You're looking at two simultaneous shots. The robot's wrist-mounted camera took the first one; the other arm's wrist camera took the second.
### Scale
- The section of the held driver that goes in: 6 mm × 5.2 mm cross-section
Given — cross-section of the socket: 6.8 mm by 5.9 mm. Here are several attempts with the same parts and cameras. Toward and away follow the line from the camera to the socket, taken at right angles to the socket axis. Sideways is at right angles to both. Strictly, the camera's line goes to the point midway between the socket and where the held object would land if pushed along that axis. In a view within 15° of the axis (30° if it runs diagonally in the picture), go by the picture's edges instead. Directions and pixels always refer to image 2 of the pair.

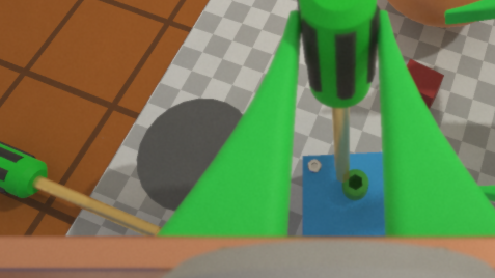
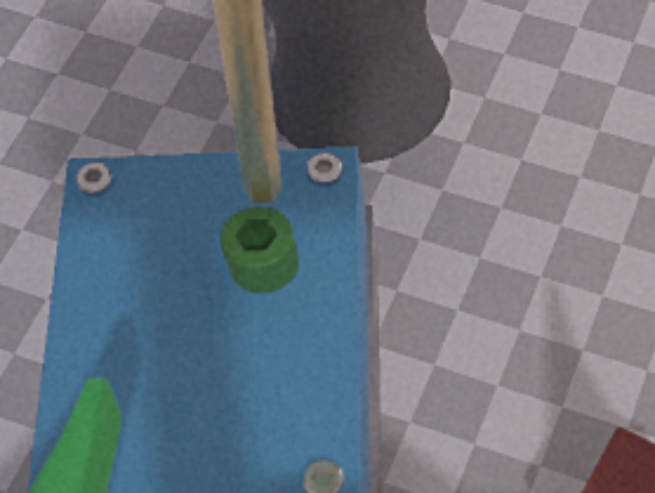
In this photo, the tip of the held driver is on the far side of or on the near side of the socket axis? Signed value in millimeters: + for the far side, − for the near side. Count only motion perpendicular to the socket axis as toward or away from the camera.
4.9
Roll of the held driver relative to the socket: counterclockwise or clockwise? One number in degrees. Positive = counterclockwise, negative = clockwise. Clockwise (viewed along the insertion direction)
2
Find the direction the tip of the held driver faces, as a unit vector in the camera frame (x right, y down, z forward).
[-0.06, 0.43, 0.90]

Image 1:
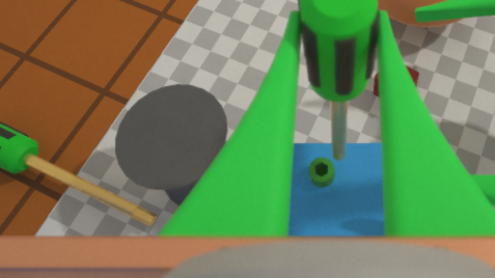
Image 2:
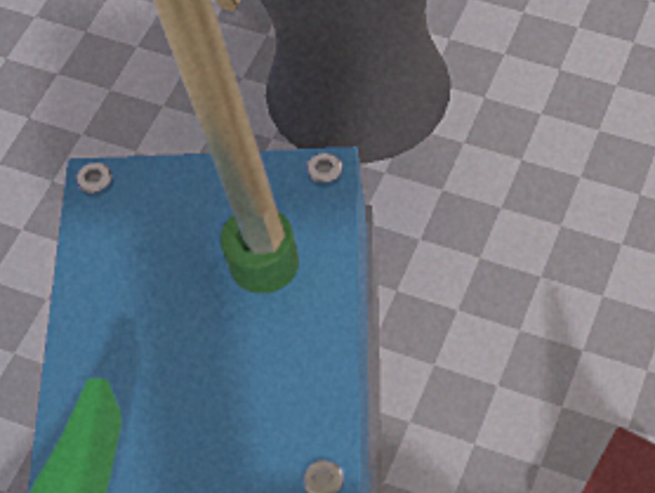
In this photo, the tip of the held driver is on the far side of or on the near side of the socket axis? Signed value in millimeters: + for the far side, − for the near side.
-8.6
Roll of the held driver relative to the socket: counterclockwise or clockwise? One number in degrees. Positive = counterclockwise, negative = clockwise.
3
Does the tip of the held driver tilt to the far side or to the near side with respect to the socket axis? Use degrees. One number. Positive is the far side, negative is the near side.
1
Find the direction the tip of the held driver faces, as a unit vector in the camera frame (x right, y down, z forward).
[0.04, 0.40, 0.92]

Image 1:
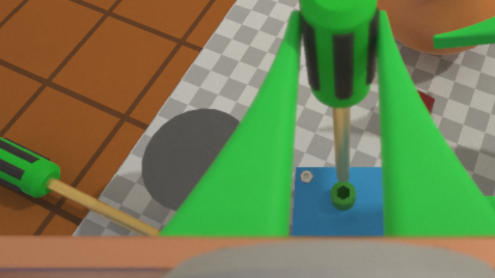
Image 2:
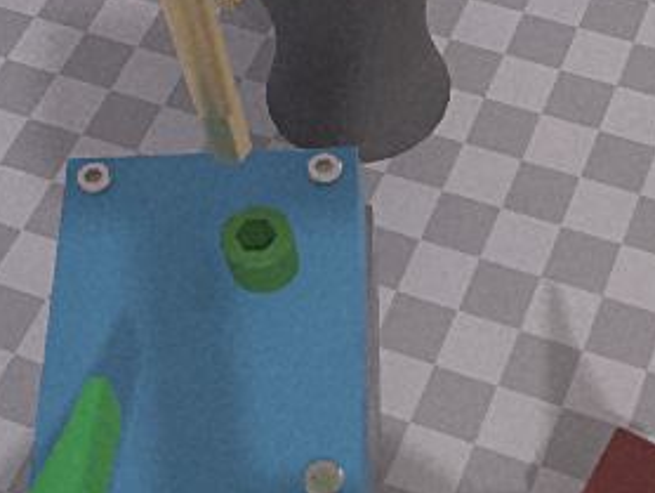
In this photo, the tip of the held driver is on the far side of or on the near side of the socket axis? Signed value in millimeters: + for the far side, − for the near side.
0.0
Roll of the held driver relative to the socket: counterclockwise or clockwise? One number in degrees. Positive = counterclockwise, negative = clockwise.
0
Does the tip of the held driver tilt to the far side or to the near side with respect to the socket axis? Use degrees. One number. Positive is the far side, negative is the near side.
0
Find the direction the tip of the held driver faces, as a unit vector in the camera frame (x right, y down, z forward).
[0.01, 0.42, 0.91]

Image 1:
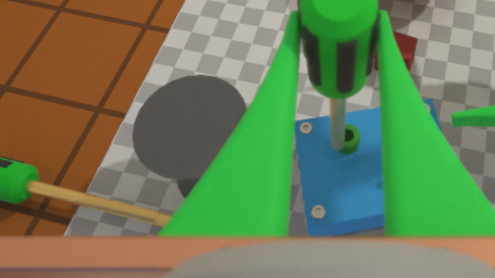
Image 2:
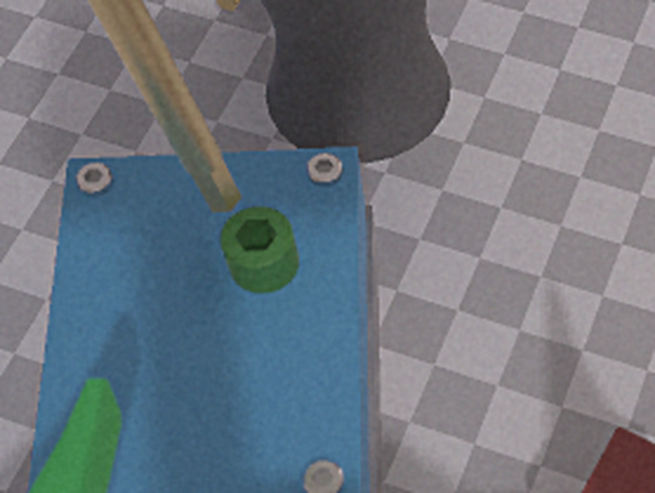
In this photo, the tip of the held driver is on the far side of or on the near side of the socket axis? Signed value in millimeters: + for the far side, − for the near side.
6.3
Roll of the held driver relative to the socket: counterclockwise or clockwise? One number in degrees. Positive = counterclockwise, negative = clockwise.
-5
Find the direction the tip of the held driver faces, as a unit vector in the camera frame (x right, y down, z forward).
[0.14, 0.41, 0.90]

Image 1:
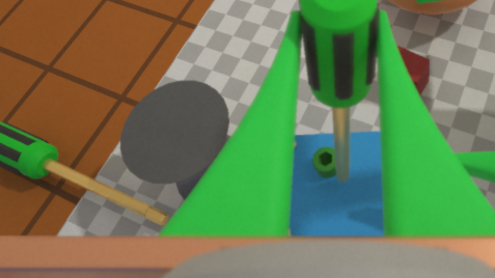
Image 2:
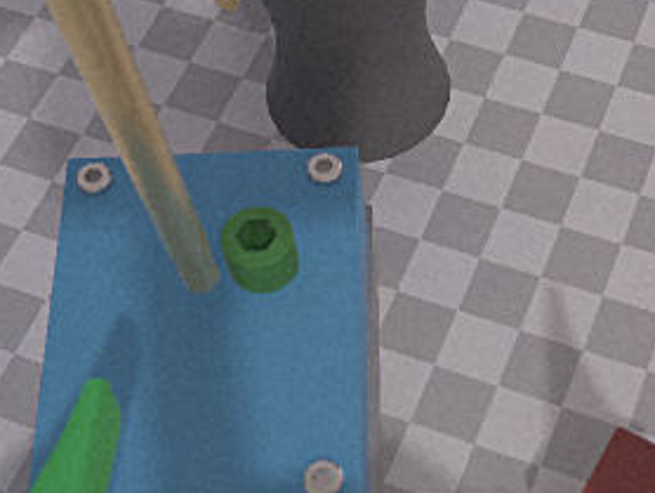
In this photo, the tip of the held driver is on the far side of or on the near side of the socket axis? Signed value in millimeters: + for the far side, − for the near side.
-4.8
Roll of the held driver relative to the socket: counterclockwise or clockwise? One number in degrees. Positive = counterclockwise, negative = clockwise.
0
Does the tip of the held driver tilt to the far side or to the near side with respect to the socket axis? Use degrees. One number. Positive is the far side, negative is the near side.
6
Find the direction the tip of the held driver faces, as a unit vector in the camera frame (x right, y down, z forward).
[-0.01, 0.31, 0.95]

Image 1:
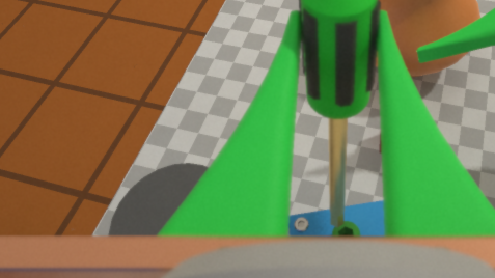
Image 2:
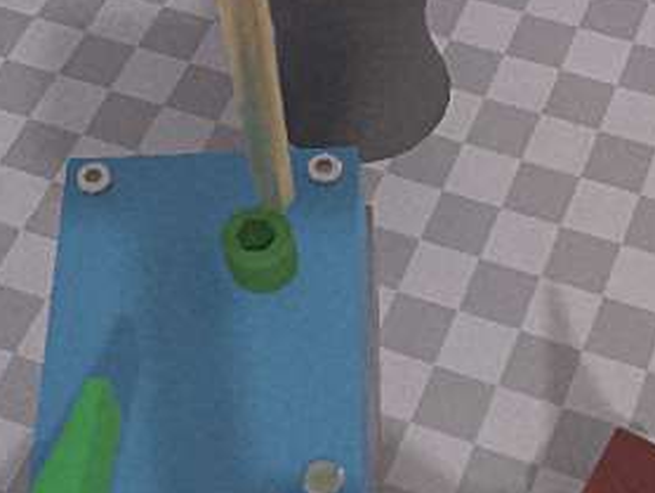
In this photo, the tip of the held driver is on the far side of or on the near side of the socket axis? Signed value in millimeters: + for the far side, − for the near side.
1.9
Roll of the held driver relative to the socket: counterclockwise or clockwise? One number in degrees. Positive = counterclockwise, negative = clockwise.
-5
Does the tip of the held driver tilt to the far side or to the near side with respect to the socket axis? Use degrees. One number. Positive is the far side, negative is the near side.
3
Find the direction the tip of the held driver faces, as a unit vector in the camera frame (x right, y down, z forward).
[-0.05, 0.38, 0.93]
